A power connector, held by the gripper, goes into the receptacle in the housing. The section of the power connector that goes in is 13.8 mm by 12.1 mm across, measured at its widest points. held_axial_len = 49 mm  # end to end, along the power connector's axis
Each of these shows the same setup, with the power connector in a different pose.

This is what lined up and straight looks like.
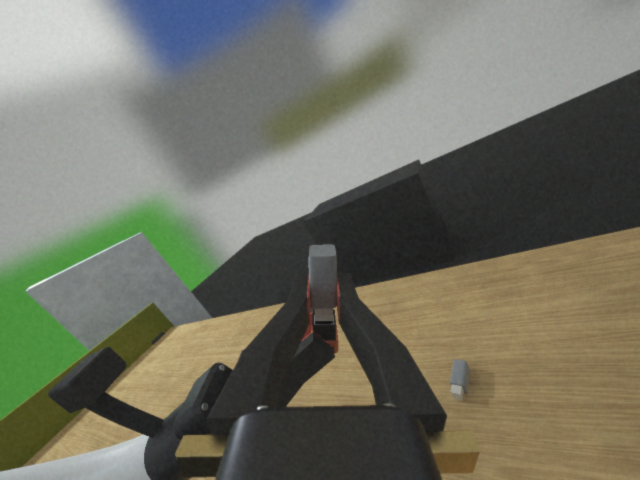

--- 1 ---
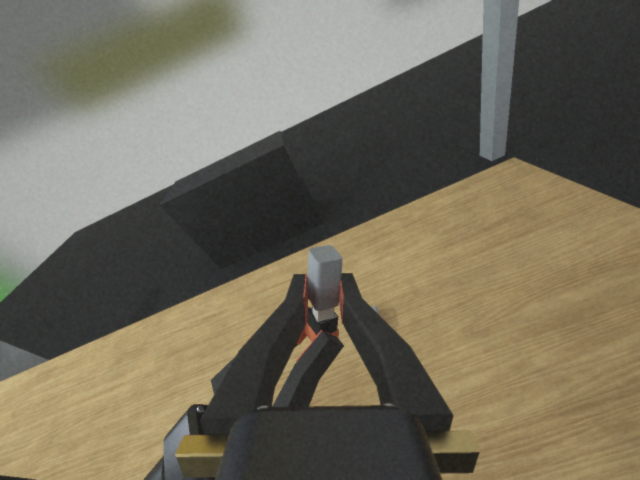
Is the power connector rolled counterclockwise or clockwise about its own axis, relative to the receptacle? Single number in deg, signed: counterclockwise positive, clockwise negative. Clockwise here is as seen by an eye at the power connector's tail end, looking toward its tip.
-9.1
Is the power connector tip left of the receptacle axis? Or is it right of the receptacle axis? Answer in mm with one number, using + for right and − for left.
-1
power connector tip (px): [321, 313]
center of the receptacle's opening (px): [322, 312]
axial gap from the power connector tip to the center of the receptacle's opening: 1 mm

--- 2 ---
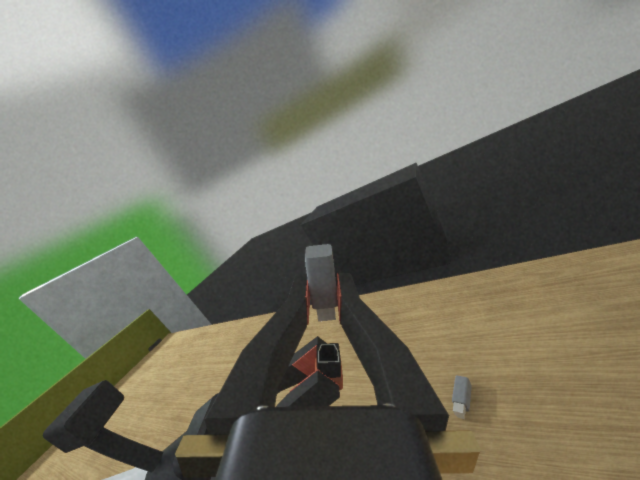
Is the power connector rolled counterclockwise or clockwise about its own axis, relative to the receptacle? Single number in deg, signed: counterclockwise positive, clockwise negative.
-0.7
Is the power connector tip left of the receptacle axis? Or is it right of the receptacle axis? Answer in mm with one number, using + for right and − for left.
-1
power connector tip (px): [326, 314]
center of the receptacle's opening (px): [328, 352]
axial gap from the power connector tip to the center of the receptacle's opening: 22 mm

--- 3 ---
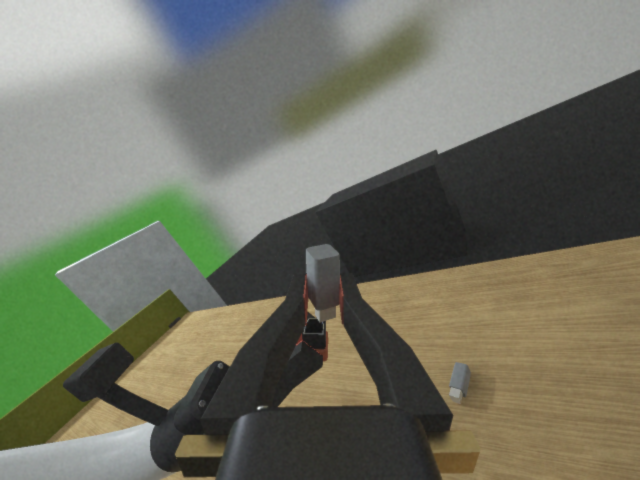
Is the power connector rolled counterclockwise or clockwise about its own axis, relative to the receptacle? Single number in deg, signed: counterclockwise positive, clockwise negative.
25.8
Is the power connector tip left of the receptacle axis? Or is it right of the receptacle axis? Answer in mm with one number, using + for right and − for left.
7
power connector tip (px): [323, 314]
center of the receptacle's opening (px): [314, 326]
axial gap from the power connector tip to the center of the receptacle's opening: 10 mm

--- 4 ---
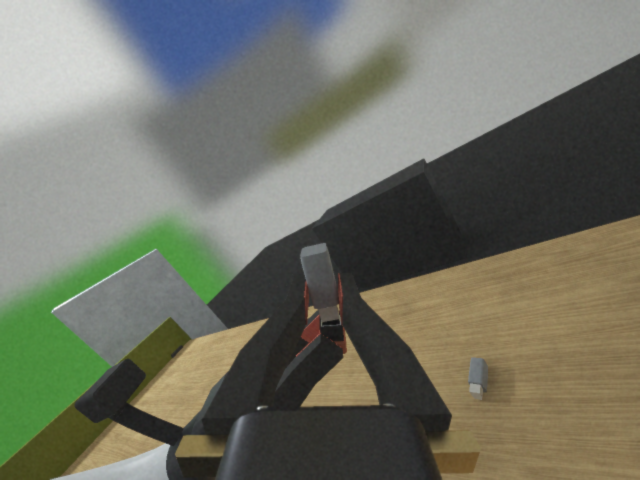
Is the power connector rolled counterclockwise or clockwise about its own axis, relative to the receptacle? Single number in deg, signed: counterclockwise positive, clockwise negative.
0.9
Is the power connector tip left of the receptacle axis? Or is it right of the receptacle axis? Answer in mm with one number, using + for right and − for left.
0
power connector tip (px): [330, 314]
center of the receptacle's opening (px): [330, 318]
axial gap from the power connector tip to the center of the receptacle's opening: 6 mm

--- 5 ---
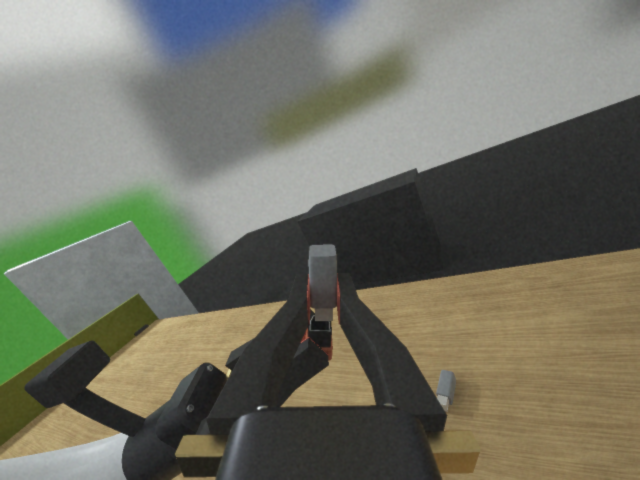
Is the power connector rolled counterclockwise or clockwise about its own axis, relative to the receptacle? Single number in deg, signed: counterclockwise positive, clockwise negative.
0.2
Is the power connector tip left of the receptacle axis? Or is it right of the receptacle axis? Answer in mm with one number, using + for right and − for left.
2
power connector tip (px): [323, 314]
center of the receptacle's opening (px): [319, 323]
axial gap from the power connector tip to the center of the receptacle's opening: 4 mm

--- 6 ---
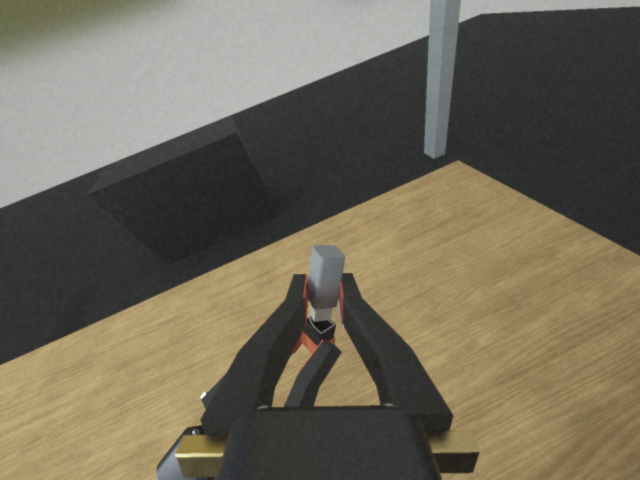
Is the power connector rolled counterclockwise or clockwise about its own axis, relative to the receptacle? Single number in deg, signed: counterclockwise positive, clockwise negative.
-23.4
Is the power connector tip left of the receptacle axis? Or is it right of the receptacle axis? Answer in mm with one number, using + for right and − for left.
-2
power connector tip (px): [319, 314]
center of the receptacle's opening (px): [320, 322]
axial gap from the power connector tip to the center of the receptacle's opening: 12 mm
